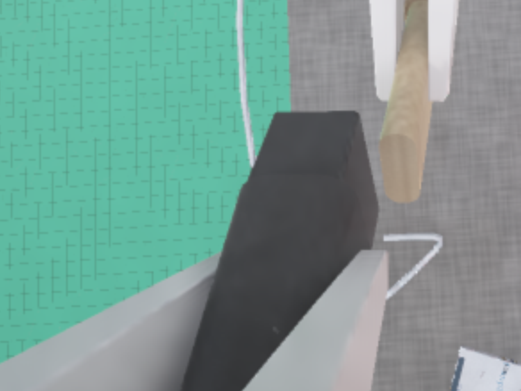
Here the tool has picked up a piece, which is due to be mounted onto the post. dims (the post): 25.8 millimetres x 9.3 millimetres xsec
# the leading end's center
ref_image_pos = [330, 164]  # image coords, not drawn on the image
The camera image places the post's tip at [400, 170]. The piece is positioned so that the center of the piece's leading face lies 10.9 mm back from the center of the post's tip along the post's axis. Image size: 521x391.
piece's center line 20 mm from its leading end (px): [307, 247]
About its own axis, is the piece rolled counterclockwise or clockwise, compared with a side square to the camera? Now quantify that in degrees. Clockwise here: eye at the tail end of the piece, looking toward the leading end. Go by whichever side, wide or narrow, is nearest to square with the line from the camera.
20° counterclockwise
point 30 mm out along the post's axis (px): [380, 283]
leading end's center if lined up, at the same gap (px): [393, 206]
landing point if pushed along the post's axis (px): [340, 128]
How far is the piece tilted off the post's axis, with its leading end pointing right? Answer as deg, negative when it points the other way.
-1
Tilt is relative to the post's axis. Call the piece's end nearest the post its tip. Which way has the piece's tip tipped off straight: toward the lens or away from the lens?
Toward the lens, by 2°.
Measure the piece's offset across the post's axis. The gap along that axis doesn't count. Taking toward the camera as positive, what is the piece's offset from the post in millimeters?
10.7 mm
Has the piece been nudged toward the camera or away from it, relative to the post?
Toward it
